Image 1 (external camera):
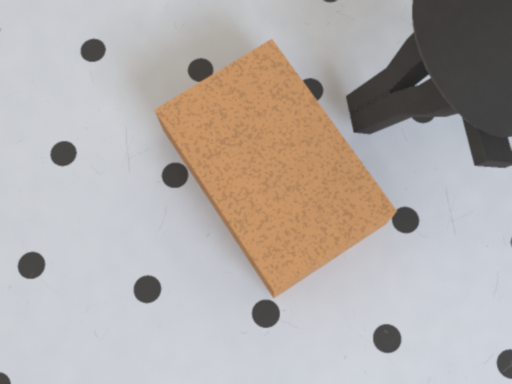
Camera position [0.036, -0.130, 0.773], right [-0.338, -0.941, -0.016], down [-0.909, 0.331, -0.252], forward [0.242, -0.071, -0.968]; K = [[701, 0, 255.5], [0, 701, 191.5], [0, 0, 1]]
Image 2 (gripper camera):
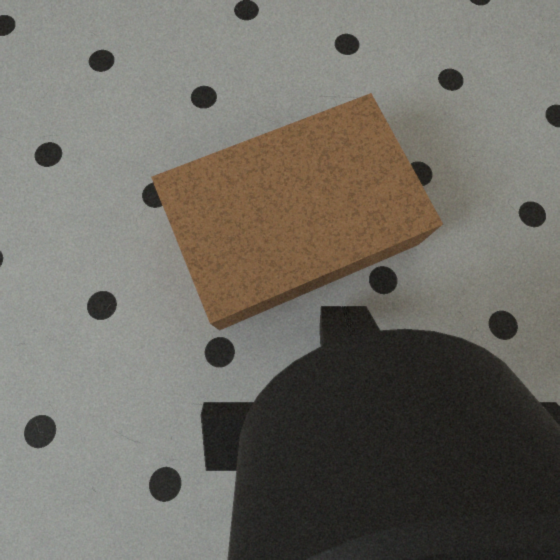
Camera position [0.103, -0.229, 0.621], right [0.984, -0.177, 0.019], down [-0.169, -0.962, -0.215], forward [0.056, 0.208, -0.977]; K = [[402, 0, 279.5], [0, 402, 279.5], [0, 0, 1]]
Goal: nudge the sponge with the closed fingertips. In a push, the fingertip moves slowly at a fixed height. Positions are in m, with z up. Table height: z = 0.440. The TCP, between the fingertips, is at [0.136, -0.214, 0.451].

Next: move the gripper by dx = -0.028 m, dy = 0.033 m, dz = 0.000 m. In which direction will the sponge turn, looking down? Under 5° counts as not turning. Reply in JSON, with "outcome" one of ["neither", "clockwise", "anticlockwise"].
{"outcome": "clockwise"}
